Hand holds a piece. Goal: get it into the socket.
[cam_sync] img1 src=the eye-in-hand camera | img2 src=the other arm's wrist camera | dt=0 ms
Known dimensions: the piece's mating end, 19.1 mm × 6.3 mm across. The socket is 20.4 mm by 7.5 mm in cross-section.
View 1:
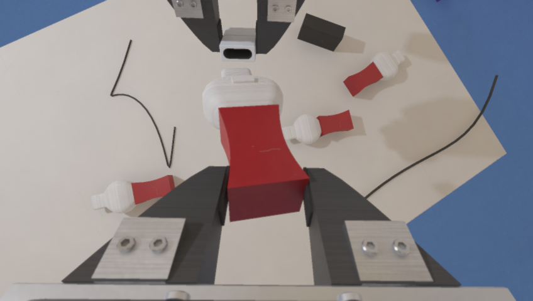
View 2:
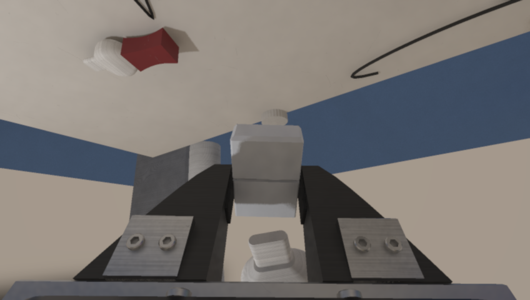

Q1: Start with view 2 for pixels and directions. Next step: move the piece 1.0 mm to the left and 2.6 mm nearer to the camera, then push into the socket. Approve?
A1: No. Swing the piece's tail end 12 deg to the left, pivoting on its tip. Turn it 3 deg anticlockwise, as seen from its tail end. Then make that move, and guide it straight in.
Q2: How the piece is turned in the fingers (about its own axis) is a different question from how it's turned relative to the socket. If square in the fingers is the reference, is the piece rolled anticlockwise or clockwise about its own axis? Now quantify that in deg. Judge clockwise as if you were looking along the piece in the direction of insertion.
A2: 3 deg clockwise
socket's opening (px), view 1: (237, 53)
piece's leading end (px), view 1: (236, 72)
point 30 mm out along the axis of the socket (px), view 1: (232, 74)
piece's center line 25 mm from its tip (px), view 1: (241, 93)
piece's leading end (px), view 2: (267, 237)
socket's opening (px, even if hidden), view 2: (265, 207)
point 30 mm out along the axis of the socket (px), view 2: (264, 253)
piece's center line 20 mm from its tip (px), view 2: (275, 263)
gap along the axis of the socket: 21.8 mm
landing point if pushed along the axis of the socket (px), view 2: (268, 203)
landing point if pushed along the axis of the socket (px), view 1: (239, 57)
